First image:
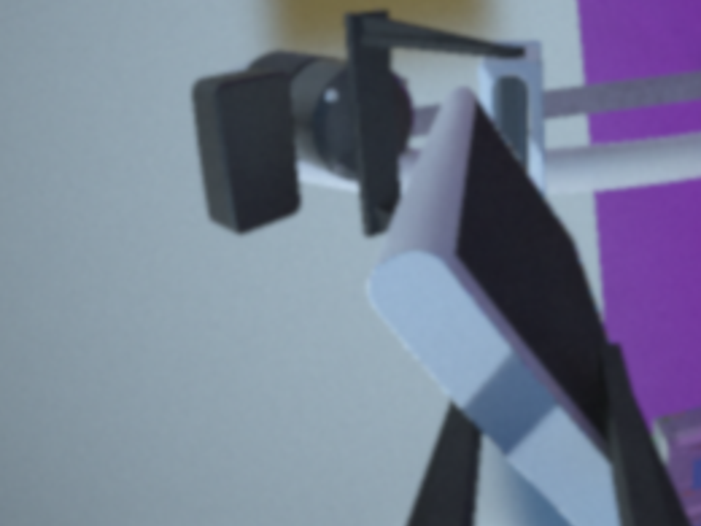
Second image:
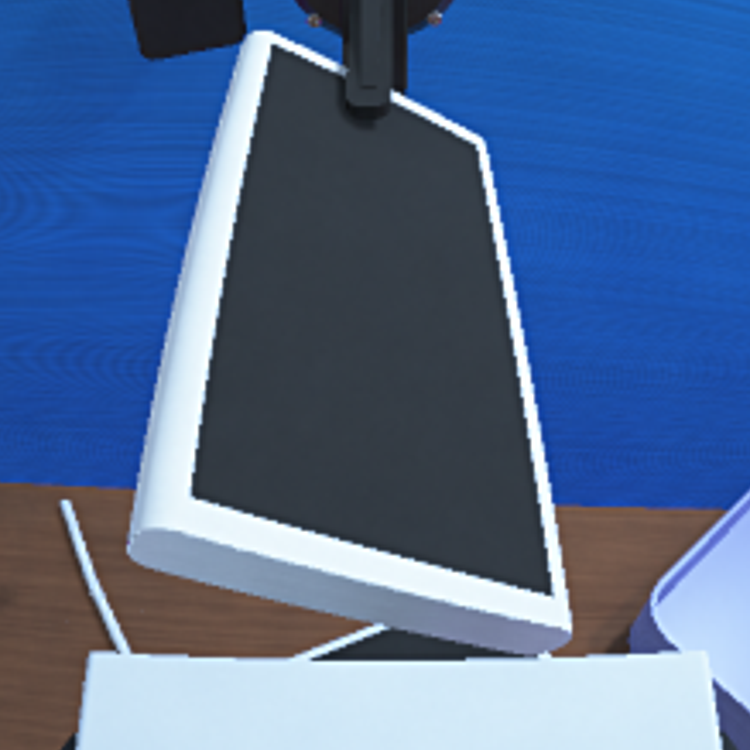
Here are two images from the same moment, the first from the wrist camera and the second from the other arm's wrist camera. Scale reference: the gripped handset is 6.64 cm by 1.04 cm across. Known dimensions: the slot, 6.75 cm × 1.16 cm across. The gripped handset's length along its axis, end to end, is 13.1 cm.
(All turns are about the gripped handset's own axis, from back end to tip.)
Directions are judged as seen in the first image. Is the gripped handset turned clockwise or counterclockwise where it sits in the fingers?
counterclockwise
